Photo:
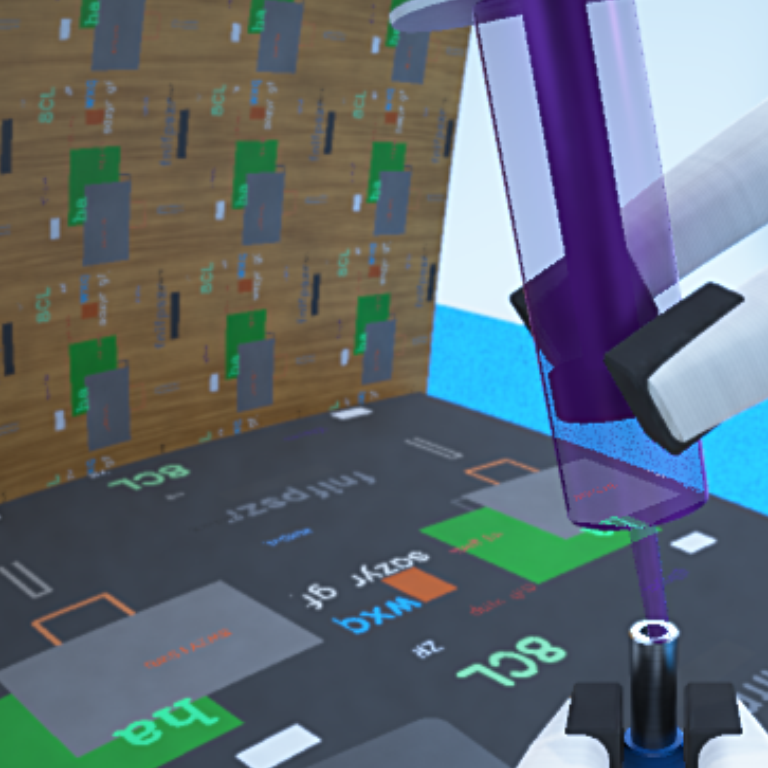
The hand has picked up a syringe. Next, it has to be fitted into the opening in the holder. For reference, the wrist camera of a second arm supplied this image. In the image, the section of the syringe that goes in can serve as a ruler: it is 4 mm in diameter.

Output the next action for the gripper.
Tilt the syringe's tail end 8° to the right, pivoting on its tip. Move the syringe 1 mm to the left and 3 mm further from the camera. Then slide it straight in.
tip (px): [660, 637]
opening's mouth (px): [653, 630]
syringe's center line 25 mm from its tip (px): [634, 482]
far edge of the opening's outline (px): [653, 623]
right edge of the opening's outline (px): [668, 630]
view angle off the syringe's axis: 63°
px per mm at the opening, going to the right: 6.5
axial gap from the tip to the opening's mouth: 0 mm
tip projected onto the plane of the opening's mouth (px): [660, 640]
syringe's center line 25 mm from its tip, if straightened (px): [660, 481]
